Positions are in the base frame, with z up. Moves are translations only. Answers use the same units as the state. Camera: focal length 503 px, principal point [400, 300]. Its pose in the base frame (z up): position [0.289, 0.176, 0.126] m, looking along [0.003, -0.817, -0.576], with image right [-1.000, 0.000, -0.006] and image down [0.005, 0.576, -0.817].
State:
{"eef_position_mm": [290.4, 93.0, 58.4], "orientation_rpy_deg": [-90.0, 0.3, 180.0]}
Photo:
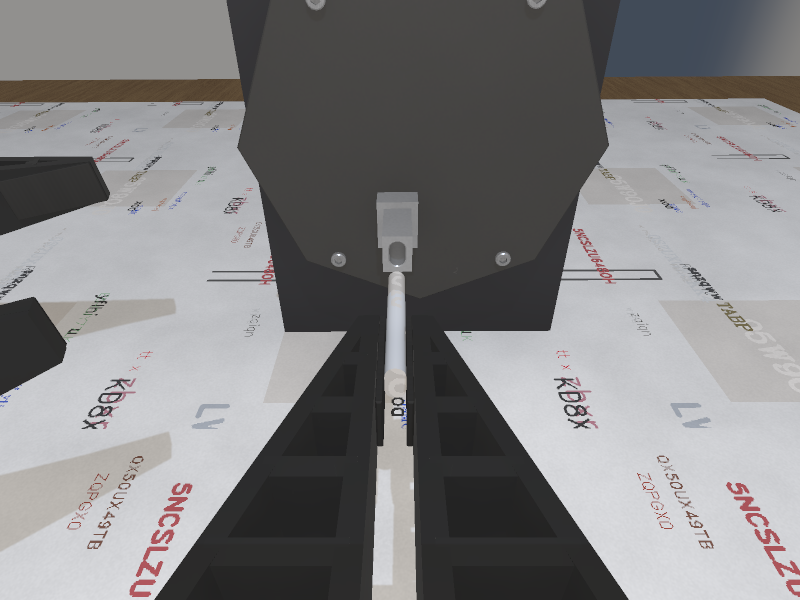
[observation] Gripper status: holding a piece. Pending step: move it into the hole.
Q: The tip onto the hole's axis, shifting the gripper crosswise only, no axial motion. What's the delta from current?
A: [-0.1, 0.0, 3.0]
